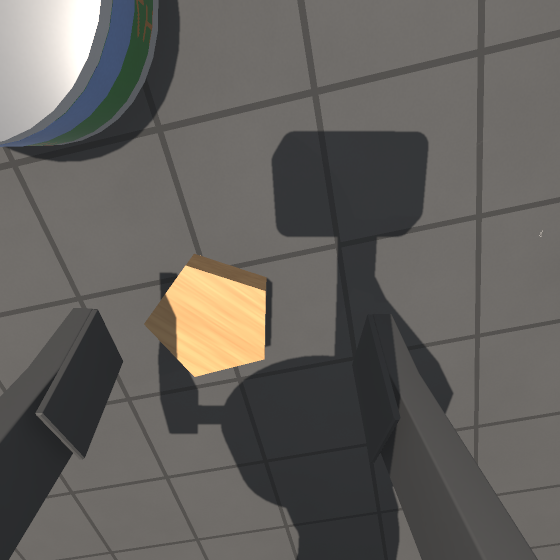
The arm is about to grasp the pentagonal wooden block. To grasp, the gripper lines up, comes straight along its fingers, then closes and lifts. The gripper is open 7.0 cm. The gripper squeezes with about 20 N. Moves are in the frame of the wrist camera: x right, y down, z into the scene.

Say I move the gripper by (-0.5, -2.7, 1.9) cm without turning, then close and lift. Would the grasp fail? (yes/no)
yes

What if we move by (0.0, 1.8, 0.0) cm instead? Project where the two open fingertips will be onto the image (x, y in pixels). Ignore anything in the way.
(112, 401) and (358, 404)

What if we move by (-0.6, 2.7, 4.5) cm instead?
(150, 383) and (319, 386)

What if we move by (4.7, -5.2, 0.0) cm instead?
(278, 151) and (522, 158)

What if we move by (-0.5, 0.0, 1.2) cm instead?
(116, 330) and (335, 334)

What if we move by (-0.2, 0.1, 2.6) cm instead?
(143, 326) and (337, 330)

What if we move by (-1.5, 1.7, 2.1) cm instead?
(99, 376) and (302, 379)
